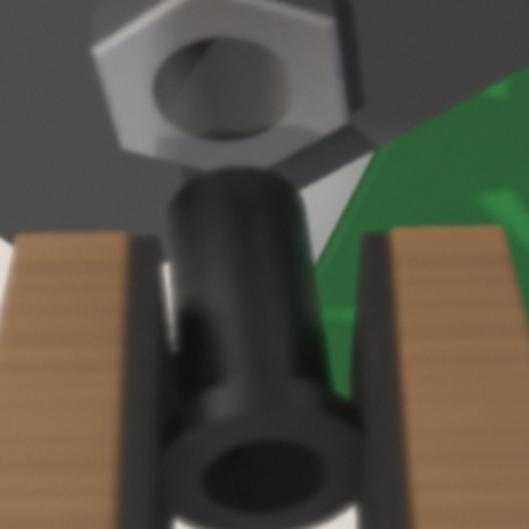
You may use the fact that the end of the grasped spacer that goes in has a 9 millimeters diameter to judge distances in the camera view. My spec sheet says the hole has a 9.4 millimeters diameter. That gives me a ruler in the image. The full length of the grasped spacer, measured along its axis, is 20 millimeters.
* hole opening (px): (223, 91)
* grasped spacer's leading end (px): (236, 217)
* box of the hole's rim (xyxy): [152, 36, 294, 141]
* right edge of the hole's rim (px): (294, 90)
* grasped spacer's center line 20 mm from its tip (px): (264, 473)
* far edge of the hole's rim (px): (224, 141)
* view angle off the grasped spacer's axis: 44°
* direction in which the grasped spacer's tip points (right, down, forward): [-0.09, -0.74, 0.66]

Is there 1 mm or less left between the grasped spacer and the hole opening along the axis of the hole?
no
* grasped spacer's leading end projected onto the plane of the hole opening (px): (234, 120)
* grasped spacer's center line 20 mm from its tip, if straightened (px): (239, 488)

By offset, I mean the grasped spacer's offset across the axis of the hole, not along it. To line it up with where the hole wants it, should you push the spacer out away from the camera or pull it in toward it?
Pull in

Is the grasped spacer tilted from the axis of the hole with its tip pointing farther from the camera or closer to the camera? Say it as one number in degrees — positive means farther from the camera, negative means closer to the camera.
4

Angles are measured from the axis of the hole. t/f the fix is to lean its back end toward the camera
false

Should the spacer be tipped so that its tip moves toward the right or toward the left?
Its tip should move toward the right.

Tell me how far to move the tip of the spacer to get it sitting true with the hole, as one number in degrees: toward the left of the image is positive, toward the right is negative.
-4°

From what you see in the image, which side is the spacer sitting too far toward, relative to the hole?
The right

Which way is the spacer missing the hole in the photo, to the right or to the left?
It's missing it to the right.
